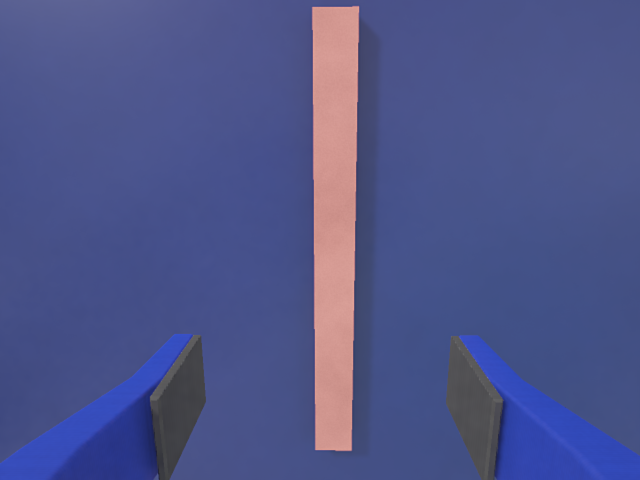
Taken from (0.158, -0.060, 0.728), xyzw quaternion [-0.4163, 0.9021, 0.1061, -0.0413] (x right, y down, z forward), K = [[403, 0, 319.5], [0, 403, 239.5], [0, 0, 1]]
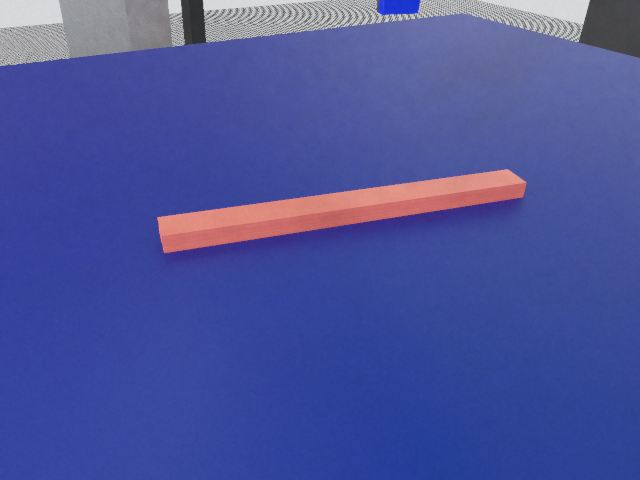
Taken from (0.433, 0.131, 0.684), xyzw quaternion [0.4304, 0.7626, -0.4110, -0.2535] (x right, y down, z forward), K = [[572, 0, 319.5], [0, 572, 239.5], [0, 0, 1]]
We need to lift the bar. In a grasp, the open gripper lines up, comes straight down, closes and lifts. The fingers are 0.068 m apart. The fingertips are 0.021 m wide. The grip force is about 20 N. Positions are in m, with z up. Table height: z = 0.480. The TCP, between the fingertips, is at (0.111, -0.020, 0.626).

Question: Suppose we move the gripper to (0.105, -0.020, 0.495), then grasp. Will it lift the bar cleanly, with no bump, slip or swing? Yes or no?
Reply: No

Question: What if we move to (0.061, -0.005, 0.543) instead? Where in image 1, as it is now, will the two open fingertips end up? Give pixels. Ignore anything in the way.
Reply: (299, 367) and (433, 367)

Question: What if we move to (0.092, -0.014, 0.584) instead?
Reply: (259, 354) and (432, 355)

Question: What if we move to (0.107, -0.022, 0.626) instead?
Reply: (218, 375) and (461, 376)

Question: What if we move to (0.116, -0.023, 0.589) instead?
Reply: (229, 301) and (415, 301)

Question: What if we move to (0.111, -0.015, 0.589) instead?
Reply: (225, 323) and (407, 324)

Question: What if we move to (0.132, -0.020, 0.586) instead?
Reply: (197, 271) and (381, 271)

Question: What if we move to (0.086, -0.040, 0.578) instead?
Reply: (318, 318) and (489, 319)
